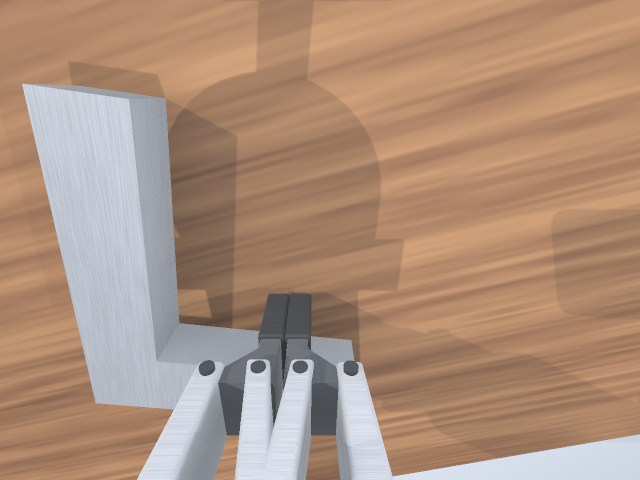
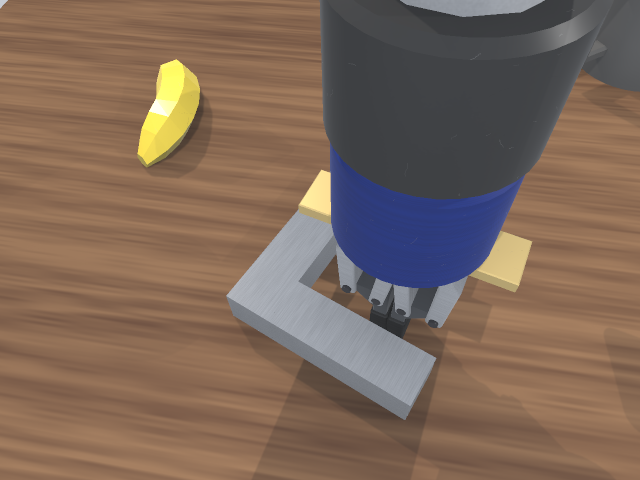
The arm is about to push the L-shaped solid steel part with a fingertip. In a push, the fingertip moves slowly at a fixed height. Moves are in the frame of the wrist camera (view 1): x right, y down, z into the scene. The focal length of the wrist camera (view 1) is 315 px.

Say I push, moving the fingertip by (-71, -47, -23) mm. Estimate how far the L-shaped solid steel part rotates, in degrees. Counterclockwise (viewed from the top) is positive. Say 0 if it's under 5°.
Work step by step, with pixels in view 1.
The push goes from (290, 318) to (87, 203).
In view 1, it goes mostly left.
The center of mass is at (185, 314). Projected to the push's height, it's at (189, 307).
The push's line passes above the center of mass.
Pushing left, above the center of mass, turns it counterclockwise.
Answer: 17
